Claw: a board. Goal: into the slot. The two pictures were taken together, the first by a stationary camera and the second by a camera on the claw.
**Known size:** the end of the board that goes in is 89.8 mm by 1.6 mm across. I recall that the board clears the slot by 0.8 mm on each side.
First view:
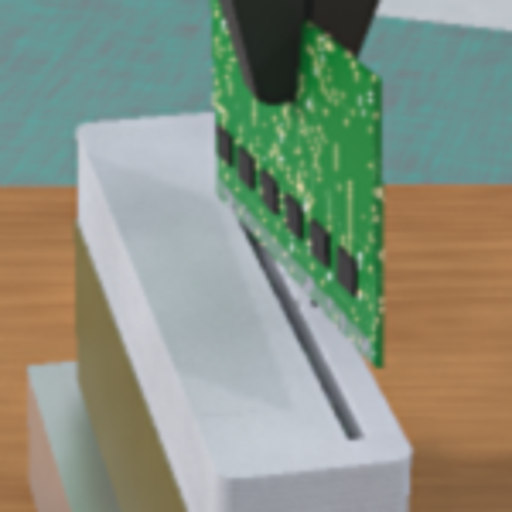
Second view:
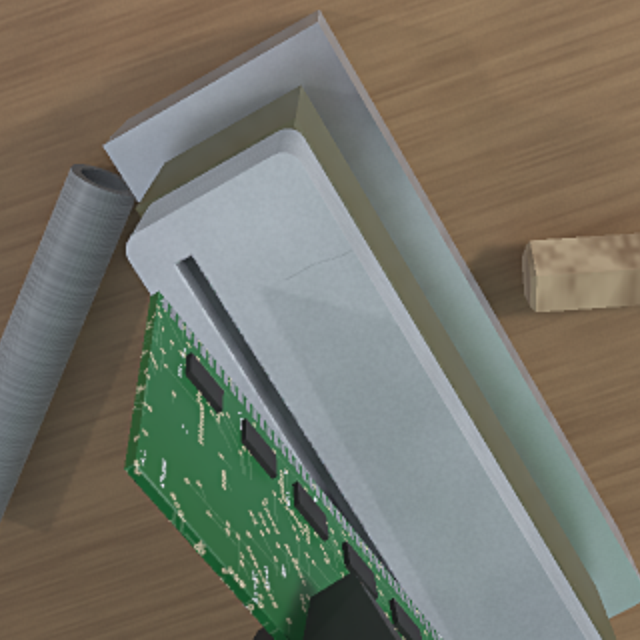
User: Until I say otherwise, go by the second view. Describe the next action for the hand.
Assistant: Tilt the board's rear end 5 deg to the left and 6 deg toward the viewer, pivoting on its leading end. Turn it 4 deg clockwise, as seen from its rear end. Shift the board 0.7 mm to the right and 1.4 mm away from the viewer. Then guide it straight in.
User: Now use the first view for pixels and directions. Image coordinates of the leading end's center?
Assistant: (293, 274)
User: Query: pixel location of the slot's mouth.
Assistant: (290, 306)
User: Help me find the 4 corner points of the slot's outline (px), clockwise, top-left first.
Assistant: (227, 197), (243, 196), (365, 434), (347, 436)
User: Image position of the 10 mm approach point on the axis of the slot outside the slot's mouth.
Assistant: (292, 258)
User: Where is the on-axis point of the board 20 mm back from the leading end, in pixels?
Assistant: (291, 169)
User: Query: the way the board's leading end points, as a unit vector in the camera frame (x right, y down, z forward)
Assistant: [0.03, 0.92, 0.38]
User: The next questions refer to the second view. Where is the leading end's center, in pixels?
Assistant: (316, 490)
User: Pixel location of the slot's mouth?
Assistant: (321, 477)
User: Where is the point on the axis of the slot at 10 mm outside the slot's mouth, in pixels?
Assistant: (320, 505)
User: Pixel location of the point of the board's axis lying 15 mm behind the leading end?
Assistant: (322, 544)
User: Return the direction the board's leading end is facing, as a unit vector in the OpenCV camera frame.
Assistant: [-0.11, -0.31, 0.94]
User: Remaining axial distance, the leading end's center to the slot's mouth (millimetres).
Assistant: 7.5 mm
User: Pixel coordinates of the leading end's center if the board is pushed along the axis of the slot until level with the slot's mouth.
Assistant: (316, 470)
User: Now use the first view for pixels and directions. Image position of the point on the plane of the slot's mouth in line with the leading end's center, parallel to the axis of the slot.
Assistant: (292, 310)
